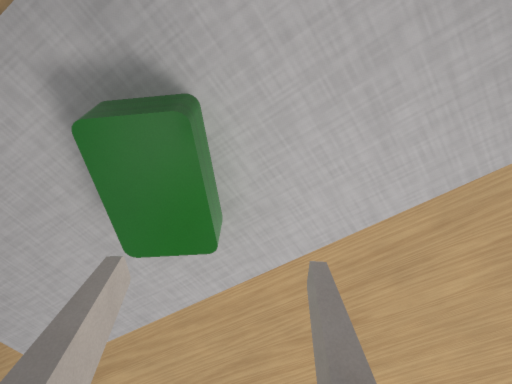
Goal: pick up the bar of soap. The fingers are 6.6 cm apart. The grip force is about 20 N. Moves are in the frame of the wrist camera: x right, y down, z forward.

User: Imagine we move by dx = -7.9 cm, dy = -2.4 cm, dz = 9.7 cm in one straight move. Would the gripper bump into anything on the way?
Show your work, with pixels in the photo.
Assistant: Path of the gripper's tip: (217, 269) to (115, 199)
Height above the table: 8.9 cm to -0.2 cm
After 8.8 cm, a finger hits the bar of soap at (191, 206).
Answer: Yes.
